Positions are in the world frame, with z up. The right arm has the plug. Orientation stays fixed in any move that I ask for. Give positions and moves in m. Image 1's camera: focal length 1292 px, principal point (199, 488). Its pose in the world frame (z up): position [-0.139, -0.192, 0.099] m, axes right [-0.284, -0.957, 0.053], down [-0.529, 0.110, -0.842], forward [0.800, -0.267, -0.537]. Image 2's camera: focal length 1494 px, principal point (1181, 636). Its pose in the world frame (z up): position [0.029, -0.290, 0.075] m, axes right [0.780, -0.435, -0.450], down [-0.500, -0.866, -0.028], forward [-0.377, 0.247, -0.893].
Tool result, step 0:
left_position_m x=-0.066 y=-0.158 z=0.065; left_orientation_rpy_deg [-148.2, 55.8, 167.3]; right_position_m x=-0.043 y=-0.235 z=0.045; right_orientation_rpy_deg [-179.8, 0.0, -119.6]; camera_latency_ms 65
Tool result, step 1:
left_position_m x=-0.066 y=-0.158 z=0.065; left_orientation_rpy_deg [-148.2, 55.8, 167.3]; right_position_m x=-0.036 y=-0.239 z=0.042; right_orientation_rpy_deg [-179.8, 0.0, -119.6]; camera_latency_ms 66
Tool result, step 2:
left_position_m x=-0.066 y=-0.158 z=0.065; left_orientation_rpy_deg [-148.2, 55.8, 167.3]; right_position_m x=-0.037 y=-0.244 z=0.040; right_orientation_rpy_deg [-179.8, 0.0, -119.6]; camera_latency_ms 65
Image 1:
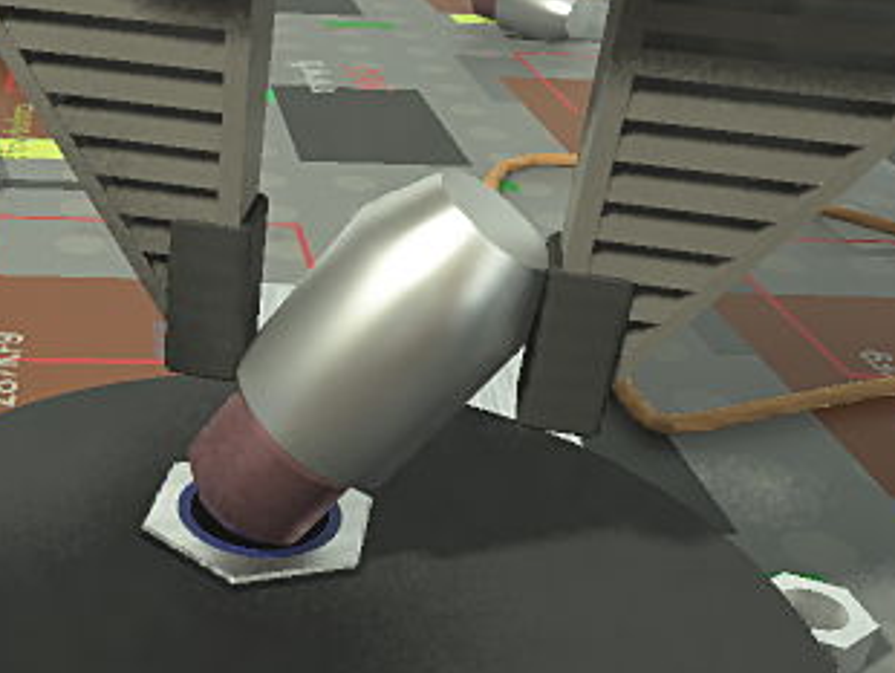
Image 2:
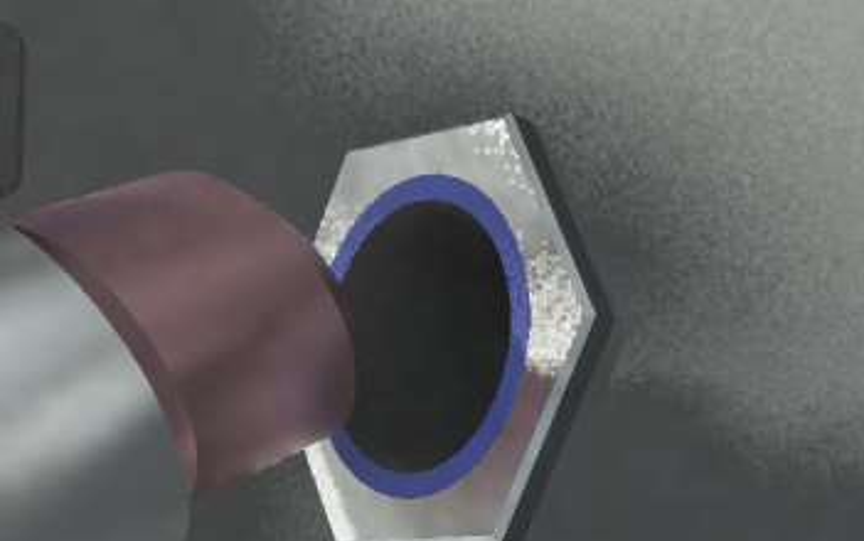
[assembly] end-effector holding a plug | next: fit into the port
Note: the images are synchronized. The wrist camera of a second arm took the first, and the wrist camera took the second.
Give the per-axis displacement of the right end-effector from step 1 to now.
x=-0.001 y=-0.005 z=-0.002

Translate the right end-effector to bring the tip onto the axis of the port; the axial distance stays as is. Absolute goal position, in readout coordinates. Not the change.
x=-0.033 y=-0.248 z=0.040
